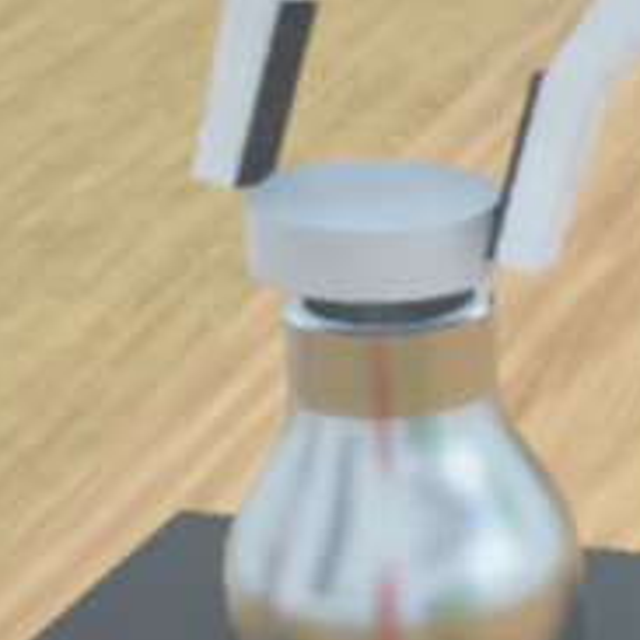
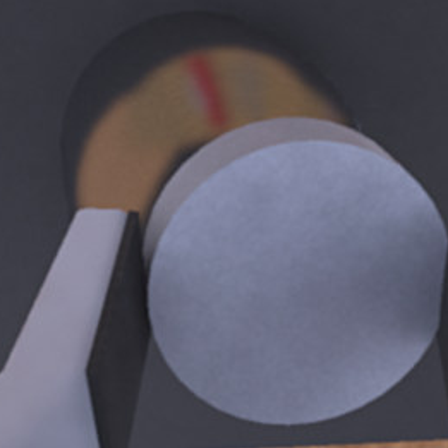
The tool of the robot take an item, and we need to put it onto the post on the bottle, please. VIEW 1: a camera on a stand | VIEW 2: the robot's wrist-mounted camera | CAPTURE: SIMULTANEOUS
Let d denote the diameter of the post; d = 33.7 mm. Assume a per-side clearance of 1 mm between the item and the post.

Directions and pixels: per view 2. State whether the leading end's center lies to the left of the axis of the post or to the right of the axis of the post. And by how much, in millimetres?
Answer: 0 mm
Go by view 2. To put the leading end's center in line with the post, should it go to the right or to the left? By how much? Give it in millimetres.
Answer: 0 mm
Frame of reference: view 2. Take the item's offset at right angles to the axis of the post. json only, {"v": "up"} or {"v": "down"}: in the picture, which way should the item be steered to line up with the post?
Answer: {"v": "down"}
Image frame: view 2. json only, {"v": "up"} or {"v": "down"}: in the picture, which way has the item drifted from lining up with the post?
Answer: {"v": "up"}
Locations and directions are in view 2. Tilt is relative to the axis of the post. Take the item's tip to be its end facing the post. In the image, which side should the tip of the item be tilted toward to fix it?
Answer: Left
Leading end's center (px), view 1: (375, 263)
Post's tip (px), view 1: (388, 297)
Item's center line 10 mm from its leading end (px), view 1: (374, 202)
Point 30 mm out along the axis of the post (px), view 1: (377, 115)
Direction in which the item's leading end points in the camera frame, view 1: [-0.04, 0.94, 0.33]
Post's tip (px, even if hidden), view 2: (275, 280)
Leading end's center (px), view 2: (287, 258)
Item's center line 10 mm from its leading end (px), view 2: (302, 287)
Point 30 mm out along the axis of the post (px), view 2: (332, 376)
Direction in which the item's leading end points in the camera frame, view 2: [-0.22, -0.44, 0.87]
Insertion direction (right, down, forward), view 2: [-0.26, -0.42, 0.87]
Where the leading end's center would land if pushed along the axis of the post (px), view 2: (274, 238)
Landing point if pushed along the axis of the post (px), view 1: (378, 310)
